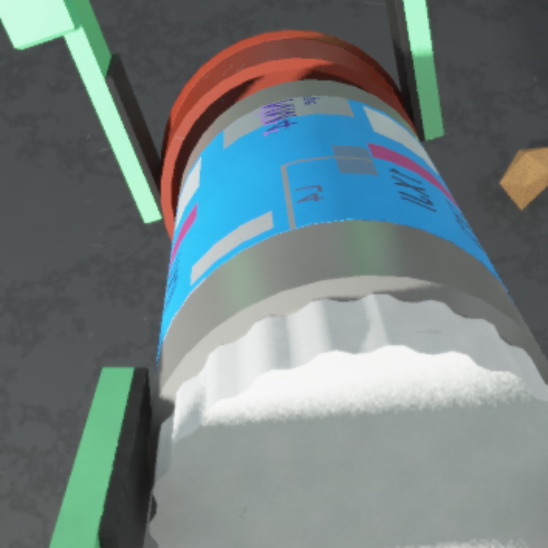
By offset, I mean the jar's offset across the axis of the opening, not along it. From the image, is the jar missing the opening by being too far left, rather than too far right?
No
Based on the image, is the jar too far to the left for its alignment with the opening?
No
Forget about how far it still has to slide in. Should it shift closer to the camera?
No
